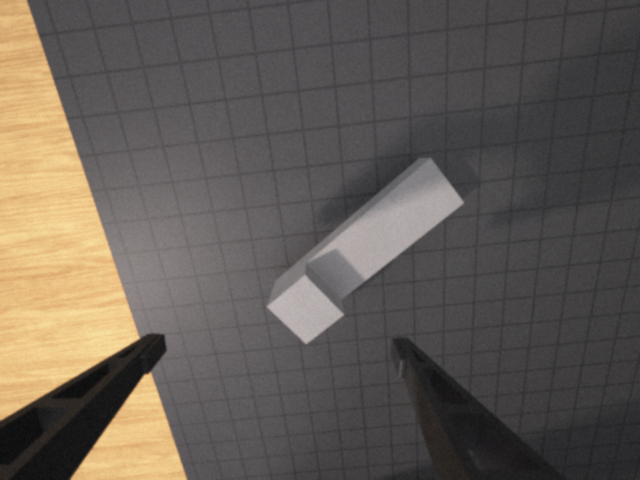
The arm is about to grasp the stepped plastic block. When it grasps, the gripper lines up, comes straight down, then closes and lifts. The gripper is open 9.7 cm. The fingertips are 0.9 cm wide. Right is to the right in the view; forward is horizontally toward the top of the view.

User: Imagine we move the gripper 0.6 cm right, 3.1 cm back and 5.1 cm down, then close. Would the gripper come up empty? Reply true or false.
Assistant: true

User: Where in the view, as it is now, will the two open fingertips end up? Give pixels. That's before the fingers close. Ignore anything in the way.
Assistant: (223, 333) and (377, 336)

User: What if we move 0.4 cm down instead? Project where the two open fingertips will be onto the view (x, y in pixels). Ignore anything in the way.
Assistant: (171, 335) and (388, 339)

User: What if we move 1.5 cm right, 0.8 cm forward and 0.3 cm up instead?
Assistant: (196, 329) and (429, 333)

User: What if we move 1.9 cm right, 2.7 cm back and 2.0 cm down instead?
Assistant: (230, 362) and (414, 365)

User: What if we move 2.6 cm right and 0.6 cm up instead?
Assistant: (222, 351) and (457, 355)
